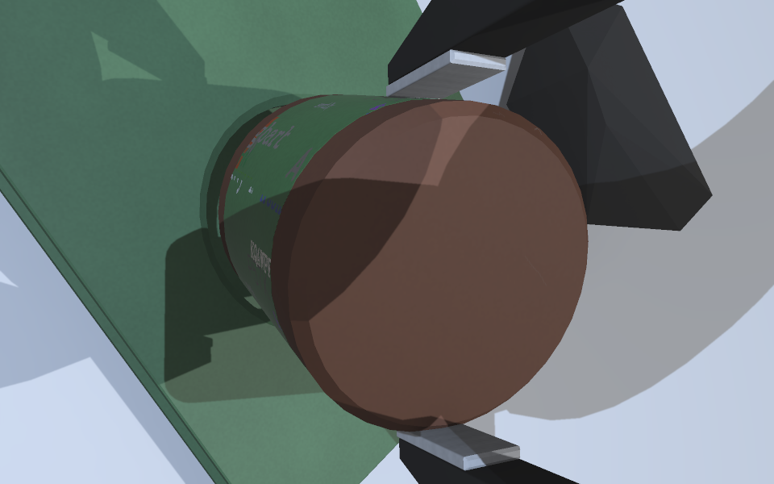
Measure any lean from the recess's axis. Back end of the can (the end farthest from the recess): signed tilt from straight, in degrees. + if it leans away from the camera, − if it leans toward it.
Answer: -13°

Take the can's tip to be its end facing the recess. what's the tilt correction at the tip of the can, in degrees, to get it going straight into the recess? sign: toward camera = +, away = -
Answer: +13°

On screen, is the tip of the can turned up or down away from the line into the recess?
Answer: up

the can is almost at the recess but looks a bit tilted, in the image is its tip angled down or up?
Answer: its tip is angled up.

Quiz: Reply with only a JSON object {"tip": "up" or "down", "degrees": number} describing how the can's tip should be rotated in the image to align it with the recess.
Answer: {"tip": "down", "degrees": 13}

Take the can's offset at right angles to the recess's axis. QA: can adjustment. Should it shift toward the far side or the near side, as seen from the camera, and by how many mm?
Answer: Far side, 1.9 mm

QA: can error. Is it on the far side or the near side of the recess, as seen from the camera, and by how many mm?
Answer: Near side, 1.9 mm

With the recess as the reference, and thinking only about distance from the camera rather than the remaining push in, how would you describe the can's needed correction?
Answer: Further from the camera
